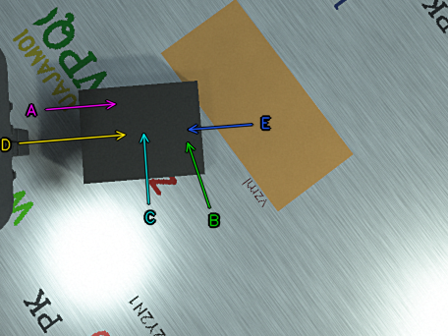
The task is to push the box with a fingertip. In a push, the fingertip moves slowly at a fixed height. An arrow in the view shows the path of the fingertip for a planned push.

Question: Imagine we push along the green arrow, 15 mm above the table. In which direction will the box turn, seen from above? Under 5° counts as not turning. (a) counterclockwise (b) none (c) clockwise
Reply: a

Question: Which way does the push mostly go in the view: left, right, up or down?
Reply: up

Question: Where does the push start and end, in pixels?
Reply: From [209, 207] to [187, 143]
